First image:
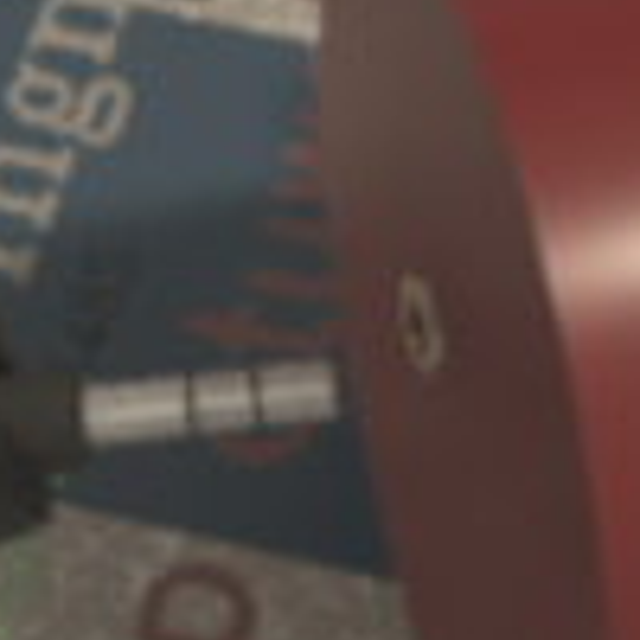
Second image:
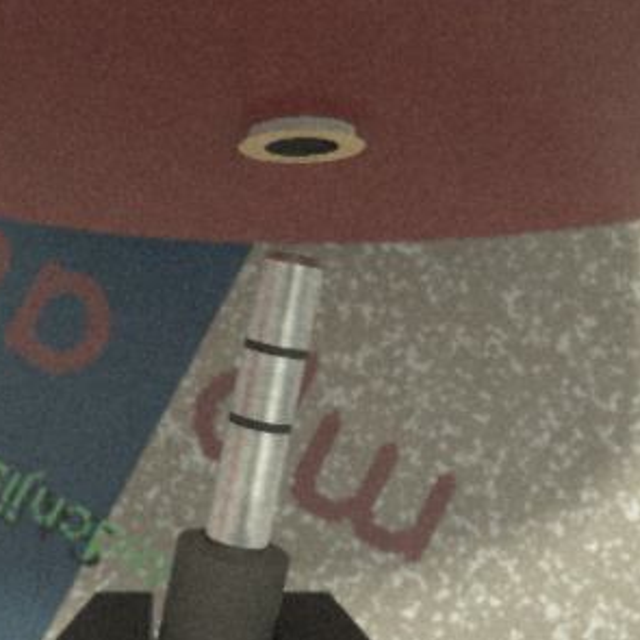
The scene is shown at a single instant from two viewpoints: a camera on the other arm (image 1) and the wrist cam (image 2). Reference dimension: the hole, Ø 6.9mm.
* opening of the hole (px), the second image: (301, 146)
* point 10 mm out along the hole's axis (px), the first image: (330, 343)
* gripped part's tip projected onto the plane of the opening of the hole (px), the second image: (294, 172)
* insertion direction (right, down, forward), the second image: [0.00, -0.99, 0.12]
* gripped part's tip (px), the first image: (341, 387)

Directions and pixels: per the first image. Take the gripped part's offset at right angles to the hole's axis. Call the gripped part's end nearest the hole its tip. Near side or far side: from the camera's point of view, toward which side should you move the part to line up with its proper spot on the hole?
Near side

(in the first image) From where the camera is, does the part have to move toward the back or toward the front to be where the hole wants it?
front

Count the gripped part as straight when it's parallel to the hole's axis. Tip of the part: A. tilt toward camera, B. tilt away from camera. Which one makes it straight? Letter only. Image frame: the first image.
B
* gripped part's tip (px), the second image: (295, 254)
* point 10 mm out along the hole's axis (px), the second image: (302, 255)
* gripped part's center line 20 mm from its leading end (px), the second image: (254, 450)
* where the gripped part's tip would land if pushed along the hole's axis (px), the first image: (411, 373)
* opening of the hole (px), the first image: (417, 325)
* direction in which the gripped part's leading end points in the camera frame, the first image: [0.99, -0.13, -0.07]
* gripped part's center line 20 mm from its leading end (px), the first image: (167, 408)
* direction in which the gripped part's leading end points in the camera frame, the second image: [0.20, -0.98, -0.06]

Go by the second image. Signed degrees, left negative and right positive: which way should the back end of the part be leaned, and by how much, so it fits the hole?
+12°

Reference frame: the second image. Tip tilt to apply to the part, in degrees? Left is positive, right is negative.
+12°
